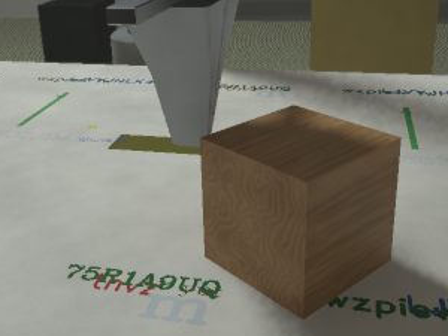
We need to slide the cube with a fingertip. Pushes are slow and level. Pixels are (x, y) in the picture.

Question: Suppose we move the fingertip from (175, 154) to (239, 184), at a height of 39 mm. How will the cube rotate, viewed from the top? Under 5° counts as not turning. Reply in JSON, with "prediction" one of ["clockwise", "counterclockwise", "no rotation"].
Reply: {"prediction": "counterclockwise"}
